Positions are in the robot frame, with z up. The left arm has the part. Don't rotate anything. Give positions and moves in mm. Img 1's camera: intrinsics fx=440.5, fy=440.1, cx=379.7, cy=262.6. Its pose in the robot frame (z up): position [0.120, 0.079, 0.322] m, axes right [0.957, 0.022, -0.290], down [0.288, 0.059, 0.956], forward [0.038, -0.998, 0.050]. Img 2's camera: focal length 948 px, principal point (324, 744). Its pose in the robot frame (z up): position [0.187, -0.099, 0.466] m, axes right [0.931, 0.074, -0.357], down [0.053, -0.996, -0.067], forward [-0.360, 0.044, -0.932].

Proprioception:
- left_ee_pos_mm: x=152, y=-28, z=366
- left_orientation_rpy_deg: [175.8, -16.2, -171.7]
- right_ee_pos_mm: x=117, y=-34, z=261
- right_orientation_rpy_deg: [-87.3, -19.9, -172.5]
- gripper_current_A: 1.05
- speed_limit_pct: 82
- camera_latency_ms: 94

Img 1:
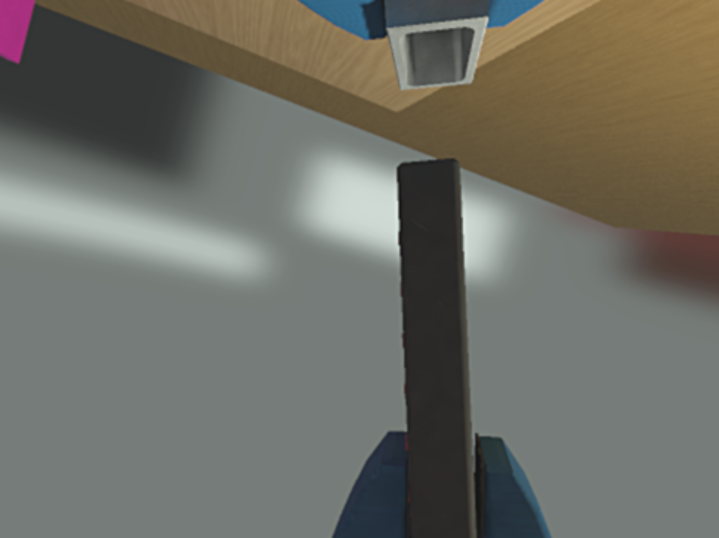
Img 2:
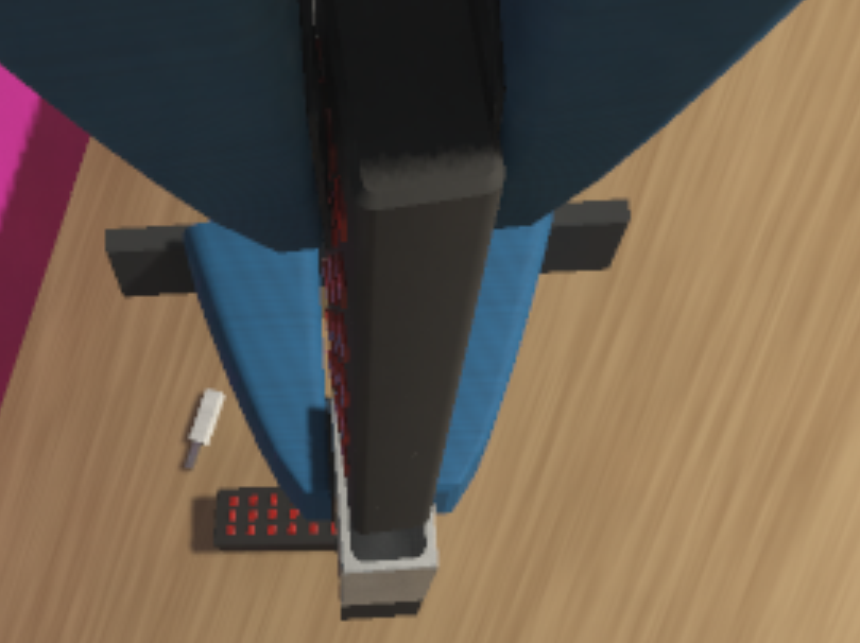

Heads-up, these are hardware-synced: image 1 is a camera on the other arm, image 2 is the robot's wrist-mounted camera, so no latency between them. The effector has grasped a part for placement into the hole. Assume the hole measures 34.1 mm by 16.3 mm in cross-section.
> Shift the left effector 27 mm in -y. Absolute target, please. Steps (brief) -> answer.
Now at x=152, y=-28, z=366
Move by x=0, y=-27, z=0
x: 152 + 0 = 152
y: -28 - 27 = -55
z: 366 + 0 = 366
So: x=152, y=-55, z=366
